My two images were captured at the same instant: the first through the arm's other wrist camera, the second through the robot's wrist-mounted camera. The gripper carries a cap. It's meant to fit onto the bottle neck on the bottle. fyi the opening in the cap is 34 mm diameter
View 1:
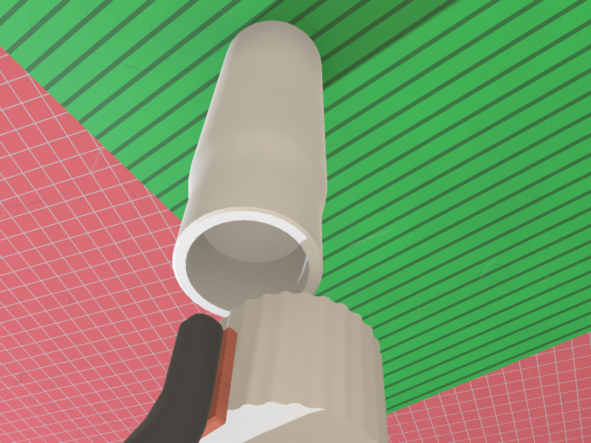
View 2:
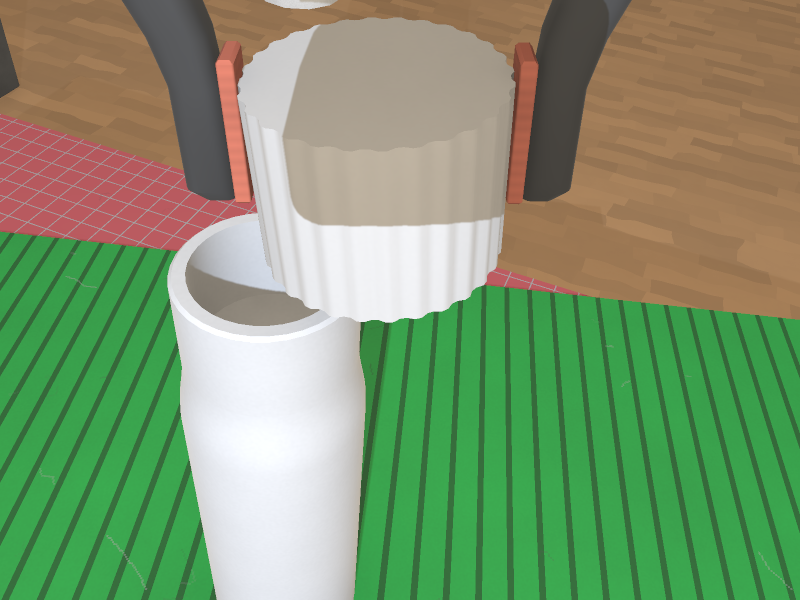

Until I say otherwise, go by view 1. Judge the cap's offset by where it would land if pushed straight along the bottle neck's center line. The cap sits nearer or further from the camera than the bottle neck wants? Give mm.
Further, 15.9 mm.
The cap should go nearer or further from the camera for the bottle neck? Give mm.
Nearer, 15.9 mm.
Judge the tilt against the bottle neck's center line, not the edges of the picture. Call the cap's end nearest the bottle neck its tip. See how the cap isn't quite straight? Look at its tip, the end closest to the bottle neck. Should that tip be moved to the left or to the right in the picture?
Left
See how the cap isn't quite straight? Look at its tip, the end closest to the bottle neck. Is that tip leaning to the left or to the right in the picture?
Right
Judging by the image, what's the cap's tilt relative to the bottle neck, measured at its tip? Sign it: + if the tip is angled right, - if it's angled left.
3°
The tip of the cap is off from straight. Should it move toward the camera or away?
toward
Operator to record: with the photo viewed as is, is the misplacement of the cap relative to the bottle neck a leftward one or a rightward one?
Rightward
